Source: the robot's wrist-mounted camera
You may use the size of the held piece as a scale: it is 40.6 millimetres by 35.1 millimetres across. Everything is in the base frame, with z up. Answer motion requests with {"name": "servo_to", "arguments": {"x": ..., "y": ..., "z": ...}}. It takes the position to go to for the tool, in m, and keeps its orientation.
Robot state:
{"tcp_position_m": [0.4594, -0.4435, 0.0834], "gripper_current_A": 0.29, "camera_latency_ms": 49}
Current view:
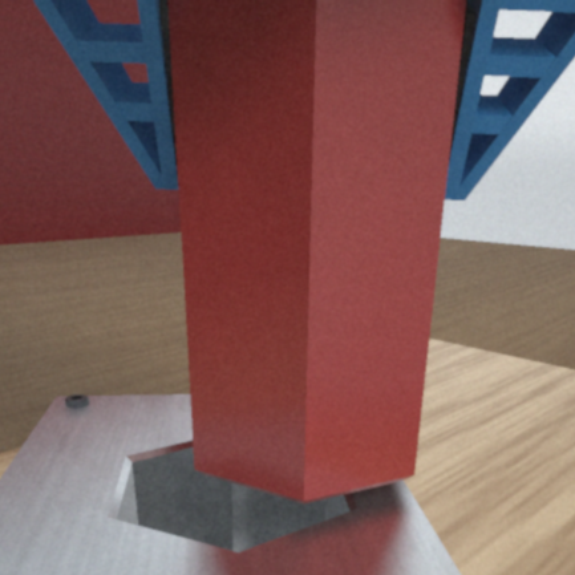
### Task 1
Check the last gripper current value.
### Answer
0.29 A
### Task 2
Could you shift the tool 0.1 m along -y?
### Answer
{"name": "servo_to", "arguments": {"x": 0.4594, "y": -0.5435, "z": 0.0834}}
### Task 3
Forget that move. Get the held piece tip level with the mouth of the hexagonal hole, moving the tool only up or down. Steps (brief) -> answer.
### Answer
Now at [0.4594, -0.4435, 0.0834]
Move by [0.0000, 0.0000, -0.0016]
x: 0.4594 + 0.0000 = 0.4594
y: -0.4435 + 0.0000 = -0.4435
z: 0.0834 - 0.0016 = 0.0818
Answer: {"name": "servo_to", "arguments": {"x": 0.4594, "y": -0.4435, "z": 0.0818}}
